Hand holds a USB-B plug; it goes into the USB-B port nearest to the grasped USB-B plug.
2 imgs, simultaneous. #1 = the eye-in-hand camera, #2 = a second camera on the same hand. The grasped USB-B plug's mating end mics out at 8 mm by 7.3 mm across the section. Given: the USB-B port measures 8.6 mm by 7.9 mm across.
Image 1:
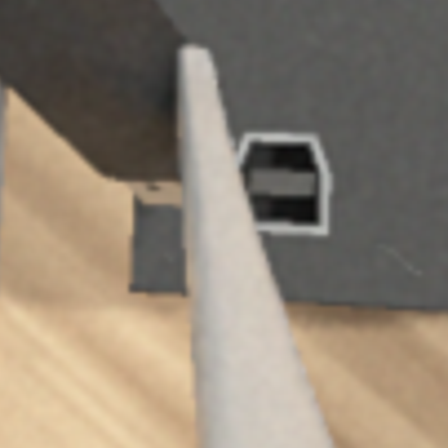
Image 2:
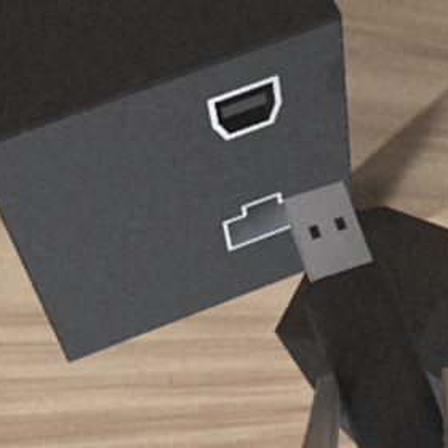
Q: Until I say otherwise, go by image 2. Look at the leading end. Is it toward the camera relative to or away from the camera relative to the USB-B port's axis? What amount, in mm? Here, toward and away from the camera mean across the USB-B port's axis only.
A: Away, 2 mm
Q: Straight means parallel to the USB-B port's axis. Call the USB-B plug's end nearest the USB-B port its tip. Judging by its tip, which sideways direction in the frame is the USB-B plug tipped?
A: Right
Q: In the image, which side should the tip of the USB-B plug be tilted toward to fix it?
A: Left
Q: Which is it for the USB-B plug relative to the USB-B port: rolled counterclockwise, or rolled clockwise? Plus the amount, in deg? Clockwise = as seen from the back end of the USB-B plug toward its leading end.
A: Counterclockwise, 1 degree
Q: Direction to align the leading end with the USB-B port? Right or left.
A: Left
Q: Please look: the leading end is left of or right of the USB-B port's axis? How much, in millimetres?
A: Right, 3 mm
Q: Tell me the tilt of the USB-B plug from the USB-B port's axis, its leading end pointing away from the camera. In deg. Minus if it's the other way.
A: -15
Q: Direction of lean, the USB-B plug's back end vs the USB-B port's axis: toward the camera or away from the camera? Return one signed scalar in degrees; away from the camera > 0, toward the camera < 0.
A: +15
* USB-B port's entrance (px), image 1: (278, 182)
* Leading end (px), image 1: (193, 166)
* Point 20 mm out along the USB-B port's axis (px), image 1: (209, 179)
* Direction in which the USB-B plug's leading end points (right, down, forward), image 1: [0.30, 0.30, 0.91]
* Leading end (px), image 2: (312, 197)
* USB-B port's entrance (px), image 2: (246, 109)
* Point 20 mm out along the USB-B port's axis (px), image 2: (303, 222)
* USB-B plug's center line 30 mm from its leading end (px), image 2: (390, 407)
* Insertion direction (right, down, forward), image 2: [-0.41, -0.82, 0.40]
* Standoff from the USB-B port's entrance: 16 mm
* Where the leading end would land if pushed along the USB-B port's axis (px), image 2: (266, 107)
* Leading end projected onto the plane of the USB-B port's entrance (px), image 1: (251, 170)
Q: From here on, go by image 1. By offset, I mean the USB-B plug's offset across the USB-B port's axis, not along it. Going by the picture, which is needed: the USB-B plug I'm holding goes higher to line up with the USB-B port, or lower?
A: lower
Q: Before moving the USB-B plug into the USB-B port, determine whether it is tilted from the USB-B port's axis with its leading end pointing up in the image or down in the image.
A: Down
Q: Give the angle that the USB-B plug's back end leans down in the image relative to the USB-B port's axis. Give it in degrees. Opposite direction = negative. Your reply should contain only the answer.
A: -16
